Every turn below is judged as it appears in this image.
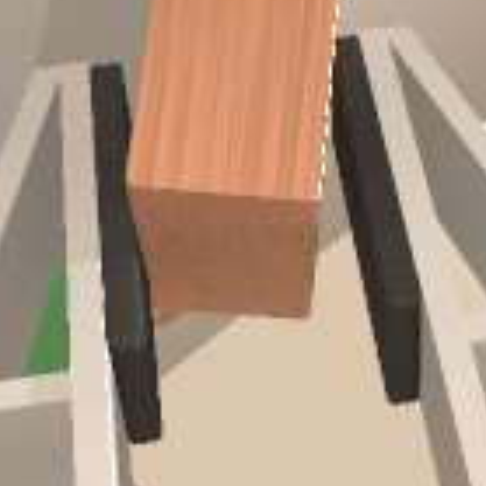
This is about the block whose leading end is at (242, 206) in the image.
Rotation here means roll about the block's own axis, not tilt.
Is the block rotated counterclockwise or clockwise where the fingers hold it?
Clockwise
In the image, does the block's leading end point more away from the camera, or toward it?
Away
